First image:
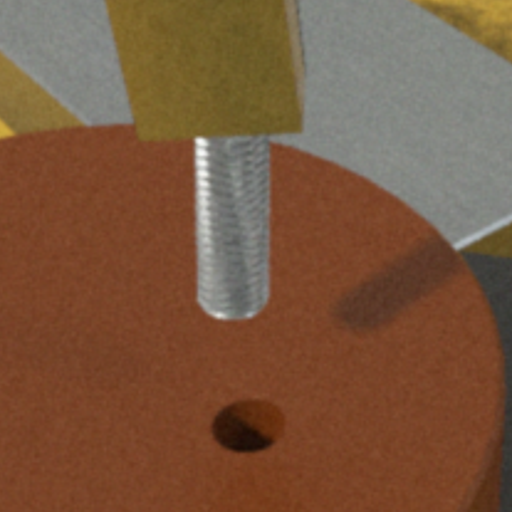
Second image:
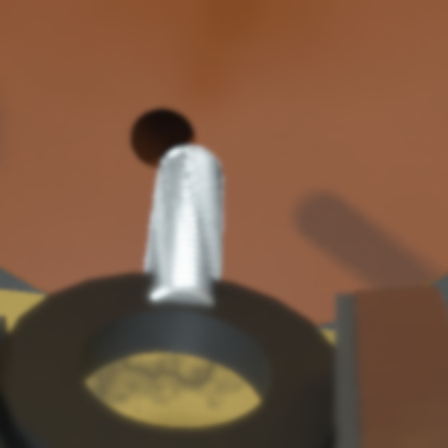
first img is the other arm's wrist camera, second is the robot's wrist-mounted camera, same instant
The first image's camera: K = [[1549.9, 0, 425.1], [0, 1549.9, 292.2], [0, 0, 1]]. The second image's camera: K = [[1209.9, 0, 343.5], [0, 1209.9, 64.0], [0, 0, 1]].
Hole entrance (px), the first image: (248, 425)
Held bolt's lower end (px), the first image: (233, 299)
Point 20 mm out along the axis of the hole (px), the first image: (232, 250)
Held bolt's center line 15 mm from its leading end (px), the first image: (232, 153)
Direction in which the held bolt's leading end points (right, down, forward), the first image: [-0.07, 0.78, 0.62]
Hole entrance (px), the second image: (162, 139)
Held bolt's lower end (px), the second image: (191, 174)
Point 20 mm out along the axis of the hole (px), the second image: (139, 226)
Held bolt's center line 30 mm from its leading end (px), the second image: (175, 375)
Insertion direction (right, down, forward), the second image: [-0.04, -0.31, 0.95]
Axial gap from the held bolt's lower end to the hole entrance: 12 mm
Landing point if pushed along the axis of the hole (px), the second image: (199, 128)
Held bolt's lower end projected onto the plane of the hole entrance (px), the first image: (242, 395)
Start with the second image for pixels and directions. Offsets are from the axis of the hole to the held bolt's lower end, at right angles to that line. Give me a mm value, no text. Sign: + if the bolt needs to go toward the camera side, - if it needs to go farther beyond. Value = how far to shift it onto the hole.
-2
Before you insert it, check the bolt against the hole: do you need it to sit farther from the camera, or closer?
Farther
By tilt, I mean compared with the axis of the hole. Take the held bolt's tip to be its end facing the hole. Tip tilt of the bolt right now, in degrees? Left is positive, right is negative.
+3°
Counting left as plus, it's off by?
-3 mm
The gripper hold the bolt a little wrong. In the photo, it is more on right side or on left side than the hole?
Right side
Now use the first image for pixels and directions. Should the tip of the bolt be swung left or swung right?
It should be swung right.
